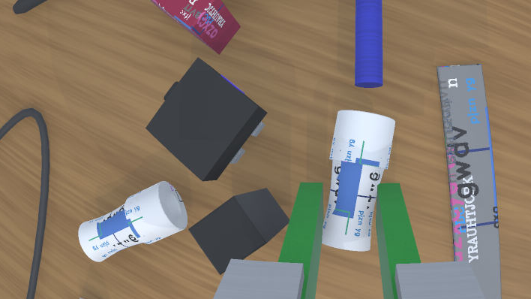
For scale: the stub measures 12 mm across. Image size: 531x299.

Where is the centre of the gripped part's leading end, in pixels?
(366, 116)
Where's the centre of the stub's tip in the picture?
(368, 85)
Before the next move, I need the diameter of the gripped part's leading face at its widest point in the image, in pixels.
58
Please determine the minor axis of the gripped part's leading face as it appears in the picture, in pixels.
9
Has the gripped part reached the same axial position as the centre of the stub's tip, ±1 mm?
no
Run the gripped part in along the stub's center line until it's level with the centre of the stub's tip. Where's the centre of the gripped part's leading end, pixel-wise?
(366, 83)
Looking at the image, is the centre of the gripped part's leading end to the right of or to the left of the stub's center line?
left
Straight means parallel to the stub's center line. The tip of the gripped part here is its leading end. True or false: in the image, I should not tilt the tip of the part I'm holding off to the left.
False
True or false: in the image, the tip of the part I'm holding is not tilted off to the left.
True
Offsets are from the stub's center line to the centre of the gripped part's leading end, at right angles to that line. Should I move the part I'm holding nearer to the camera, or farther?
I should move it farther.
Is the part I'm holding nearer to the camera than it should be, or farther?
It's nearer than it should be.
